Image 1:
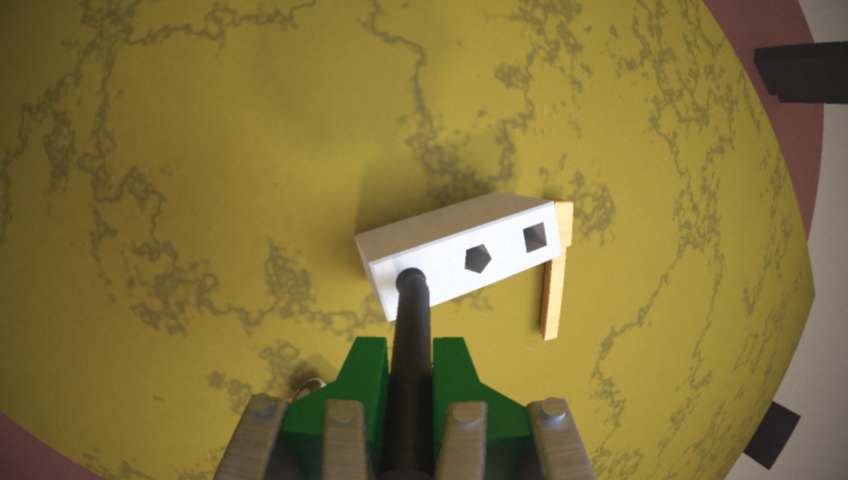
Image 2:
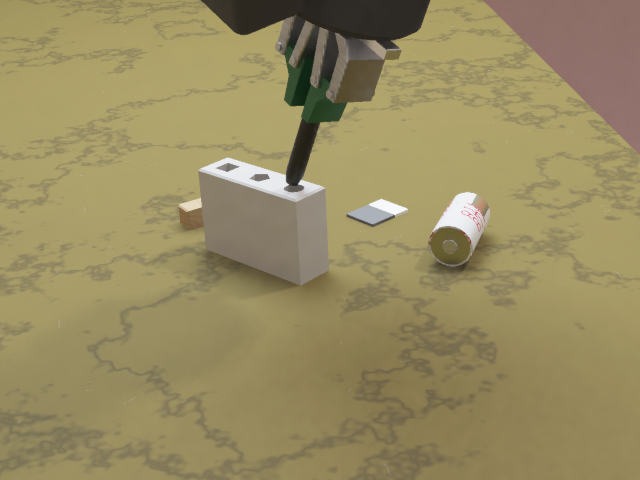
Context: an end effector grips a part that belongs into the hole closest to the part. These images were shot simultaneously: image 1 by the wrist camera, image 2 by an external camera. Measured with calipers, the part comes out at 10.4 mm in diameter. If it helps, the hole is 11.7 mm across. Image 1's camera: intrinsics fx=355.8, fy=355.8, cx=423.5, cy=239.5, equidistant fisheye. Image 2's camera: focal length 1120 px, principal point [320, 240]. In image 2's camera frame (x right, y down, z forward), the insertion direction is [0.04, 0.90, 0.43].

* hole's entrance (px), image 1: [411, 282]
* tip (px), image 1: [414, 282]
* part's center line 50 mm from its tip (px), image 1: [410, 386]
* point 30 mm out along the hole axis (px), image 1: [437, 314]
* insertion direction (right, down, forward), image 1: [-0.29, -0.20, 0.94]
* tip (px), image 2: [291, 182]
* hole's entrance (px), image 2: [294, 188]
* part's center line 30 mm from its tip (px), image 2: [306, 136]
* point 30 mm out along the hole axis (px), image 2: [291, 137]
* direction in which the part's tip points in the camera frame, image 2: [-0.27, 0.80, 0.53]
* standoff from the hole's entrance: 4 mm
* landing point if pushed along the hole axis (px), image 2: [292, 188]
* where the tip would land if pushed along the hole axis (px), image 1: [412, 280]
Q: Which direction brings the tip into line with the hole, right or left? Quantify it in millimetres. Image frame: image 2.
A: right, 1 mm
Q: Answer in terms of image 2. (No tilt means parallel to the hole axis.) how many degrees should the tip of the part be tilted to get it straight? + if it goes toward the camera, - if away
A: +9°
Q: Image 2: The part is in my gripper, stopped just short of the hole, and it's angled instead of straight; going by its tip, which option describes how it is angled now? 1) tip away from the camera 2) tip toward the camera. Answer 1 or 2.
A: 1
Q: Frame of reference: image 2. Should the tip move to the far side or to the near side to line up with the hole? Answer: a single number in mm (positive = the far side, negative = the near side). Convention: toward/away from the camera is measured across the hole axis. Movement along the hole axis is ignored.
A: 0
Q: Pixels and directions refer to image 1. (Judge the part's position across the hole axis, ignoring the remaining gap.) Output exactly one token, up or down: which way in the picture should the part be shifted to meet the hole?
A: down
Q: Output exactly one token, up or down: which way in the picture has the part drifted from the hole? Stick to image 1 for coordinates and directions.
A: up
